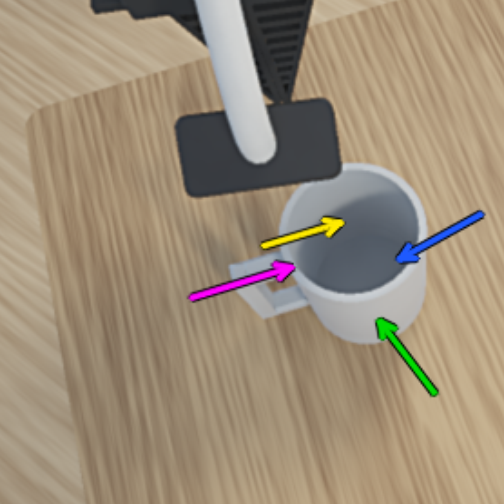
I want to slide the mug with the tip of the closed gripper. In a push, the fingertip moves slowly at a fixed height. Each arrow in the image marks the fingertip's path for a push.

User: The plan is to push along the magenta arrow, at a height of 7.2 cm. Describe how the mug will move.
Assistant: It slides along with almost no turn.
